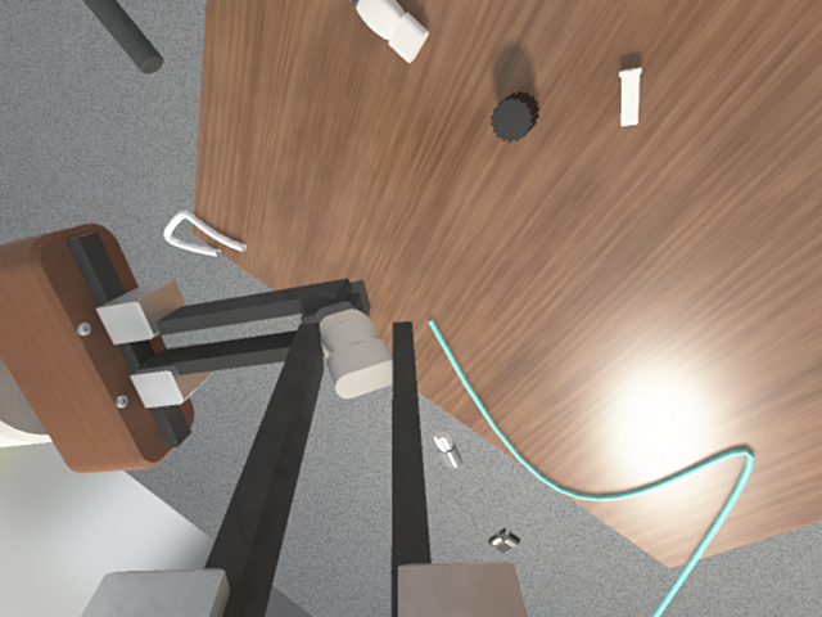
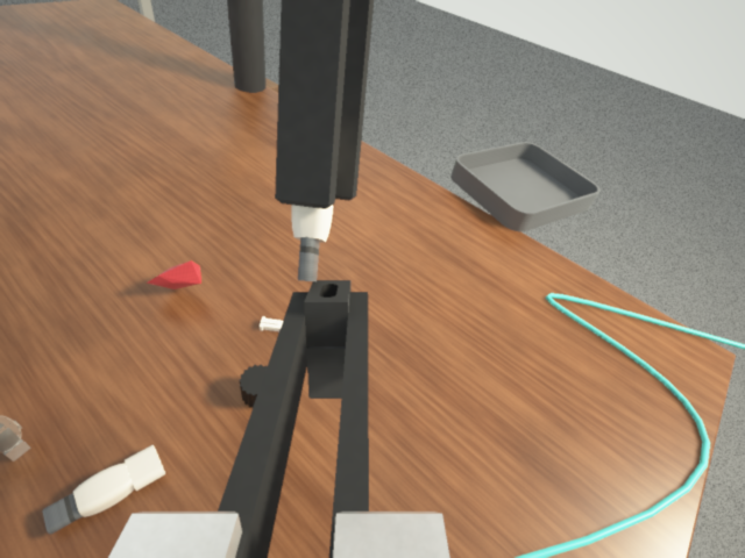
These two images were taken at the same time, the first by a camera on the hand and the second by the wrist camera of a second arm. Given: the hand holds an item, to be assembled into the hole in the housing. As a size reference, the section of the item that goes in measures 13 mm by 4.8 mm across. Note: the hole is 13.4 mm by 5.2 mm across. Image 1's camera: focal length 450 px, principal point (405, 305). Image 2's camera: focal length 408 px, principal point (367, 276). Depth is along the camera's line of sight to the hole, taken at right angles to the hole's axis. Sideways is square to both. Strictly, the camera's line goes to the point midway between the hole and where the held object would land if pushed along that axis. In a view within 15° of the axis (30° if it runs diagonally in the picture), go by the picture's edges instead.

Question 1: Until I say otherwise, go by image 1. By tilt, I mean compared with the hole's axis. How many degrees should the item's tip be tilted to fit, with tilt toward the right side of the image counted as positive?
17°

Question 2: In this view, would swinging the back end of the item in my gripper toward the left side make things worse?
No

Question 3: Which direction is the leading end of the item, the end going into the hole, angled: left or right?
left

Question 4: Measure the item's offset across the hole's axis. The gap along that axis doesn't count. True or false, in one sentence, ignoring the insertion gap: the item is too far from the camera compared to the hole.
False, it is not too far from the camera.

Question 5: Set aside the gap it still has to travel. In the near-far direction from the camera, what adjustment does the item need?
Move it farther from the camera.

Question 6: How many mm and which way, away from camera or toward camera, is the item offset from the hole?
8 mm toward the camera.

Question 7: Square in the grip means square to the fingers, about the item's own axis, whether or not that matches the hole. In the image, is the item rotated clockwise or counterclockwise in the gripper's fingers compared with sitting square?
counterclockwise
